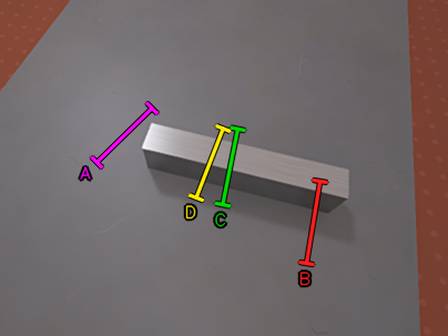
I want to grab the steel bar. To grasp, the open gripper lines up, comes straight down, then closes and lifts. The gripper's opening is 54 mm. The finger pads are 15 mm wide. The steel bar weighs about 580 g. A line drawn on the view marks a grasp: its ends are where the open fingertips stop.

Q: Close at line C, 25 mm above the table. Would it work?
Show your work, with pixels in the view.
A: Open fingertips: (222, 204) and (237, 128)
Way in: clear.
The fingers overlap it by 6 mm from their tips.
Width at the pads: 18 mm
Once gripped, the pads press on it head-on.
Weight: about 580 g
Center of mass: (240, 168), 7 mm horizontally from the middle of where it's gripped
The pads can hold that.
Answer: Yes.
